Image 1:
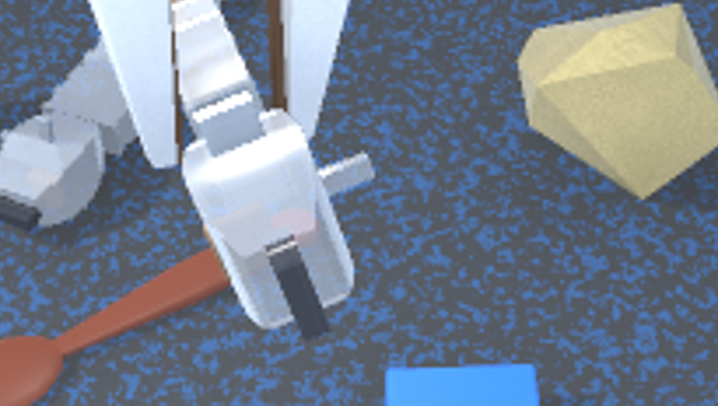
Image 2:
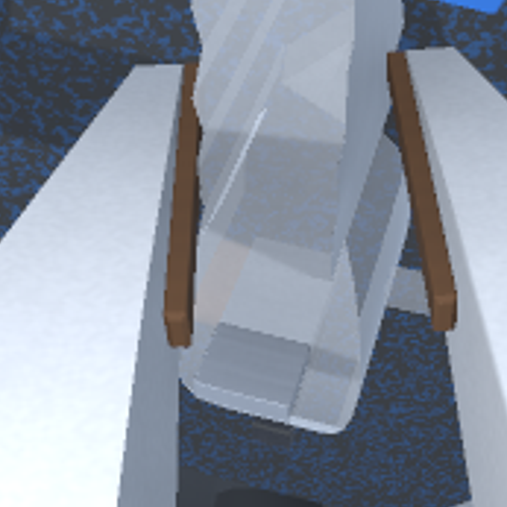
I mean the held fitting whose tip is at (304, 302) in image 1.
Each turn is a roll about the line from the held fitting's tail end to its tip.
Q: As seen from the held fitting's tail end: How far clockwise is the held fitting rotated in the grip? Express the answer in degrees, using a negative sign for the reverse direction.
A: +18
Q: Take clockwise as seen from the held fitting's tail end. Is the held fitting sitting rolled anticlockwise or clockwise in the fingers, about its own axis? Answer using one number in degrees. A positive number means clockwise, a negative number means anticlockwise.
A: +18
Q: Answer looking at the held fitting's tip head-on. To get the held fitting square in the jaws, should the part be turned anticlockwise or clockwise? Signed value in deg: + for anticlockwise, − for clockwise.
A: -18
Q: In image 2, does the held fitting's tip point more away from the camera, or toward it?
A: Away
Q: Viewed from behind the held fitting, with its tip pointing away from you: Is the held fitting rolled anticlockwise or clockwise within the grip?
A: Clockwise
